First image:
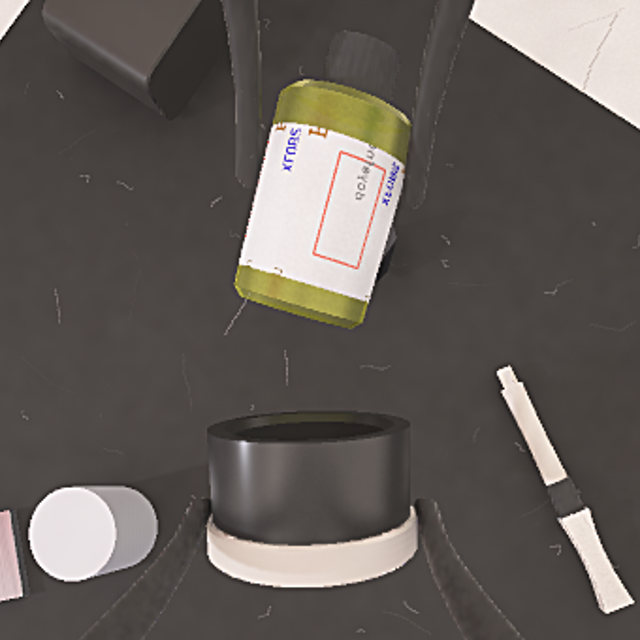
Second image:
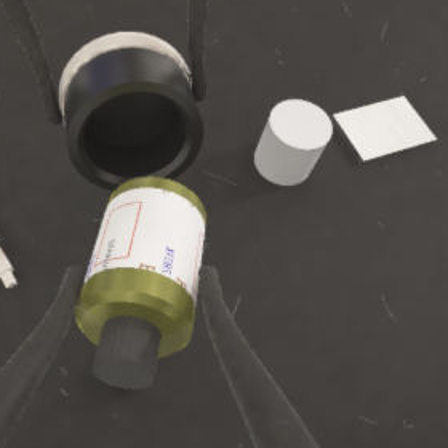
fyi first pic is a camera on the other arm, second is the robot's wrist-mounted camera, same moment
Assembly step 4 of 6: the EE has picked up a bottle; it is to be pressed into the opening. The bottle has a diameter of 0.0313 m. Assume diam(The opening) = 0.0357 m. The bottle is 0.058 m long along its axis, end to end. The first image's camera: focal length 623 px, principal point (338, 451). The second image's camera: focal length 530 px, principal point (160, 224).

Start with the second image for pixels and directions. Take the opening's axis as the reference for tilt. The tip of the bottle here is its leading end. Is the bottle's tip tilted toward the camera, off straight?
No.
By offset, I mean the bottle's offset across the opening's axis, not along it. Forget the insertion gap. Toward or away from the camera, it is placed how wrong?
Too far away from the camera
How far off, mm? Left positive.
-2.1 mm
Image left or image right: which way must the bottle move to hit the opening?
Image left
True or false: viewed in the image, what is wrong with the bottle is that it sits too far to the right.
True
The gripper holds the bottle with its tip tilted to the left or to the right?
The tip is tilted to the right.
